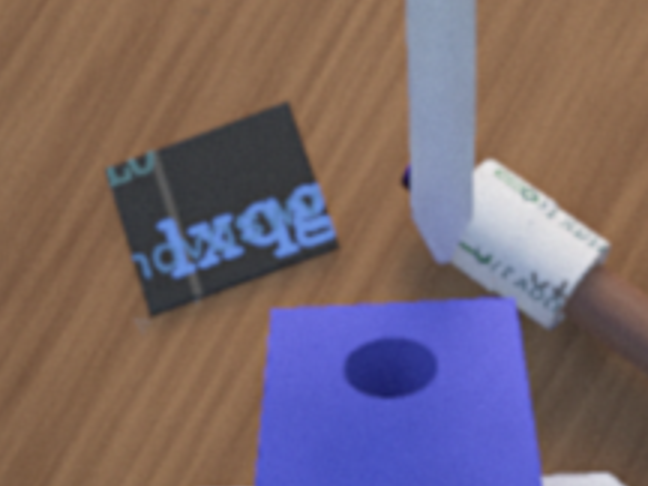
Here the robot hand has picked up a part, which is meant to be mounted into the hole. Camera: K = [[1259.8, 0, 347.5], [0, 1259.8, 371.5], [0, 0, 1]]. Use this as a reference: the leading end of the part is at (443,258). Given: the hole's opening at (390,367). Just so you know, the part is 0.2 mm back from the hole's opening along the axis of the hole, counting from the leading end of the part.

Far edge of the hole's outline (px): (390,337)
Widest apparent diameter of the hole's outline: 95 px
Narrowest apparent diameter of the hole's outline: 61 px
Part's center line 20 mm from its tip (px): (442,126)
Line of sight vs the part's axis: 54.4°
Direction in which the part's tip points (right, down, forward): [0.06, 0.76, 0.65]
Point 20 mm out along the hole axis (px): (381,228)
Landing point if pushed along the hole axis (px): (443,259)
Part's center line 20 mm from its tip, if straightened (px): (439,125)
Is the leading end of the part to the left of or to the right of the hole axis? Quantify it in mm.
7.3 mm right
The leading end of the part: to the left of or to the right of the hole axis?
Right
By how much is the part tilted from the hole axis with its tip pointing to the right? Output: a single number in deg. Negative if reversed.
-0.9
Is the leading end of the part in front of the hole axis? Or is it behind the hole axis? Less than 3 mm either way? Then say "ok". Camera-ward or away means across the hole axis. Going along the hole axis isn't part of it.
Behind
